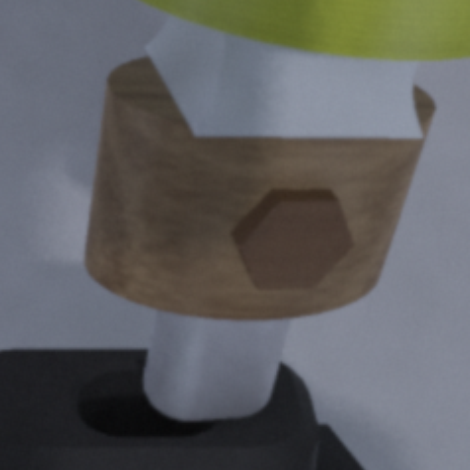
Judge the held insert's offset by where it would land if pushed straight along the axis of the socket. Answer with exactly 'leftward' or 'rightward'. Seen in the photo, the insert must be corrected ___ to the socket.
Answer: leftward
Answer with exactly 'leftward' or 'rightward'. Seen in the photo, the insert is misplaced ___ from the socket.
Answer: rightward
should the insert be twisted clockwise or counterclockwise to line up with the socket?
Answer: clockwise
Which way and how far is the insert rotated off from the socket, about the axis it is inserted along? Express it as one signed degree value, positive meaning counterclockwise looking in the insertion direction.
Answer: +12.7°
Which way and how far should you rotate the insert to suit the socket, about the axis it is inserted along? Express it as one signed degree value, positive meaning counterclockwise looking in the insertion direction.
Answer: -12.7°
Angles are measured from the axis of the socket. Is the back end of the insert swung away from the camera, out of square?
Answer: No
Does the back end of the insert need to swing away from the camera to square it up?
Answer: Yes
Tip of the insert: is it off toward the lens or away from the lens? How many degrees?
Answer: Away from the lens, 1.9°
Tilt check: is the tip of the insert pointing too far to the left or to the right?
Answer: left
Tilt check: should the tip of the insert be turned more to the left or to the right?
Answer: right
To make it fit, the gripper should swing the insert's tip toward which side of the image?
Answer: Right
